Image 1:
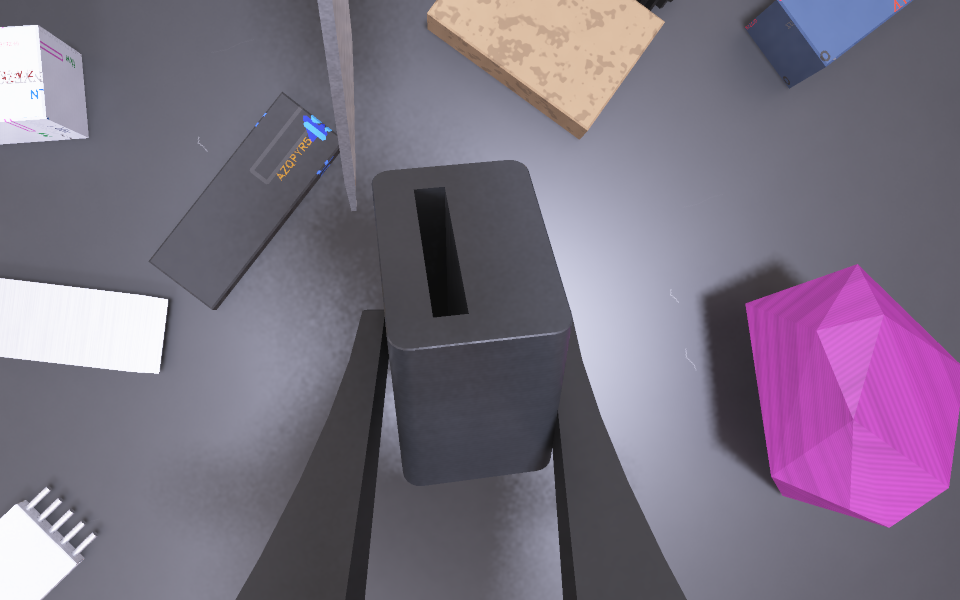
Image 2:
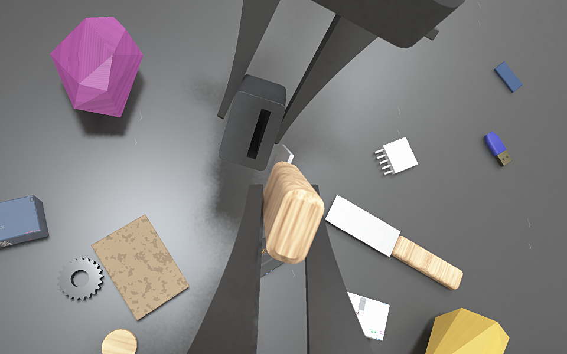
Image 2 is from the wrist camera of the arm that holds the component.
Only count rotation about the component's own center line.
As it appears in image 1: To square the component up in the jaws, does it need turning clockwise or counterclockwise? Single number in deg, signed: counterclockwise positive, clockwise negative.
21
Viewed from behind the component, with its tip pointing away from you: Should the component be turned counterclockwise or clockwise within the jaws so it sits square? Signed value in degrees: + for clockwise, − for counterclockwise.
-21
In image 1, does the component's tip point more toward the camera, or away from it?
away
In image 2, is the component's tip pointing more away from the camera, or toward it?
away
